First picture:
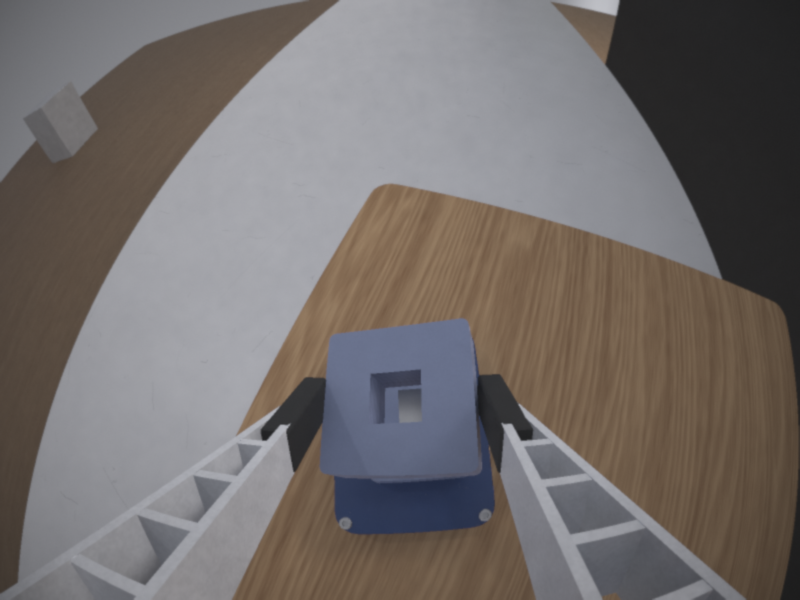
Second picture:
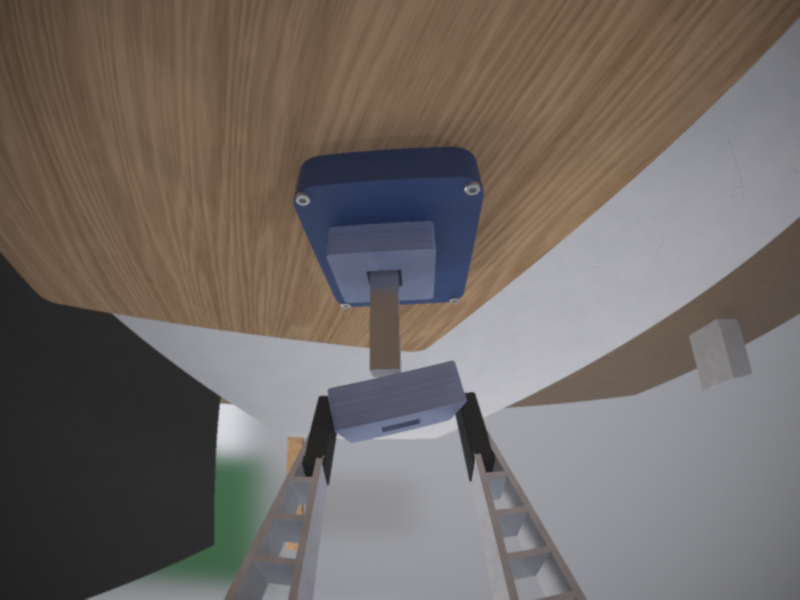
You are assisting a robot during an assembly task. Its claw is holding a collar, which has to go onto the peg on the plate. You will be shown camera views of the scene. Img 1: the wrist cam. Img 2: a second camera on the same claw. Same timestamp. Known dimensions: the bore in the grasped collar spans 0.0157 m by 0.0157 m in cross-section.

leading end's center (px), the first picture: x=407, y=408
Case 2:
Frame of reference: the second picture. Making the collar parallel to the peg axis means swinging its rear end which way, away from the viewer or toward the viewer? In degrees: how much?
0.9° away
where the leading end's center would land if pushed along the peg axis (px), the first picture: x=408, y=414
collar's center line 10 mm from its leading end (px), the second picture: x=398, y=413
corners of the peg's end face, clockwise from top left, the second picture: x=369, y=369, x=400, y=368, x=401, y=376, x=373, y=377
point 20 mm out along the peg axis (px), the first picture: x=414, y=387
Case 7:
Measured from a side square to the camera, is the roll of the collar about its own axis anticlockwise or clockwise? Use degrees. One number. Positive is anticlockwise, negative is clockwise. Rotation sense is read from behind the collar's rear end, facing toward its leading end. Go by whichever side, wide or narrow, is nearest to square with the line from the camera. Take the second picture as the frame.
-2.1
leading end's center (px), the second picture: x=392, y=389
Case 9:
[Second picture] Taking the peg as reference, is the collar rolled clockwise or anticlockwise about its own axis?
clockwise
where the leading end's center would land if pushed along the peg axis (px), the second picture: x=392, y=371
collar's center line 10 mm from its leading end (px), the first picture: x=399, y=401
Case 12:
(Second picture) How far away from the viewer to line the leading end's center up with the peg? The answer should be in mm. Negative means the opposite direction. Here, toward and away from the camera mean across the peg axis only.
3.3
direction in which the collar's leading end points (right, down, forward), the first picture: [0.27, 0.50, 0.82]
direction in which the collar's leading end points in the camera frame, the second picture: [-0.23, -0.86, 0.44]
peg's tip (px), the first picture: x=416, y=405
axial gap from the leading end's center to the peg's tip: 7.8 mm
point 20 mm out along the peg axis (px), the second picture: x=387, y=421
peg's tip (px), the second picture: x=386, y=373
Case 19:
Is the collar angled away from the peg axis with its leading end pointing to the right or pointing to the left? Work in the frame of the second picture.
left
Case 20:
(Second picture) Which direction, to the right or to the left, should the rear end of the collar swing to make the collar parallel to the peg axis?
left
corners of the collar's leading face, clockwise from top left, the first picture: x=347, y=351, x=472, y=337, x=482, y=474, x=340, y=477
